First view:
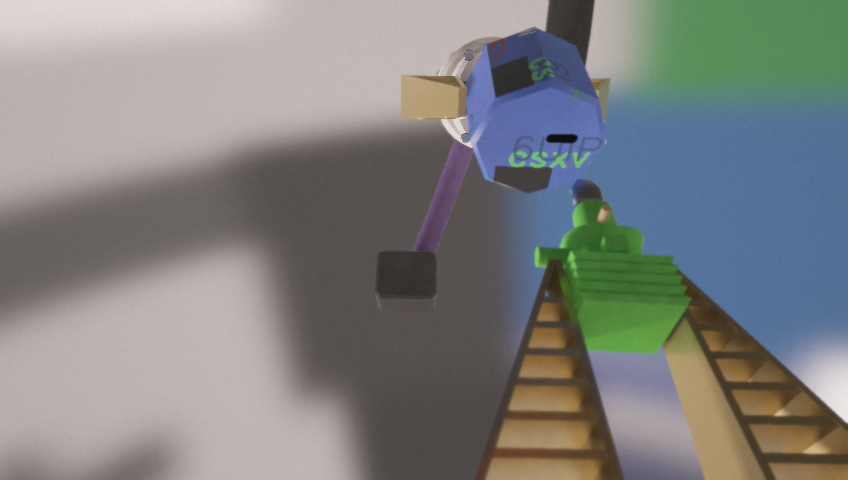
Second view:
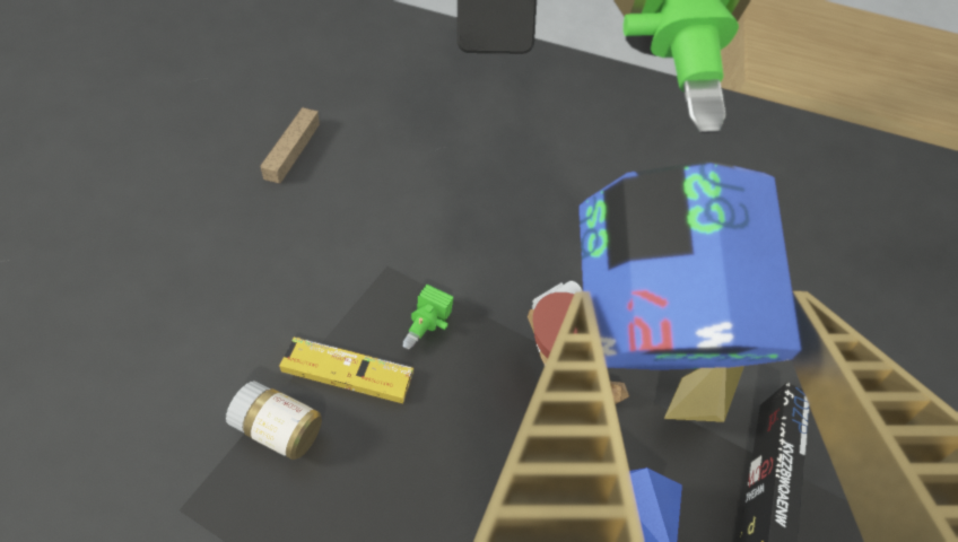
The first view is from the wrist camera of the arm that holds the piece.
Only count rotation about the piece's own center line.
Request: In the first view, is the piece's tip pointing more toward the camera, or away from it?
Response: Away
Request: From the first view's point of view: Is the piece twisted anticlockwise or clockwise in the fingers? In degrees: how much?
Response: 0 degrees
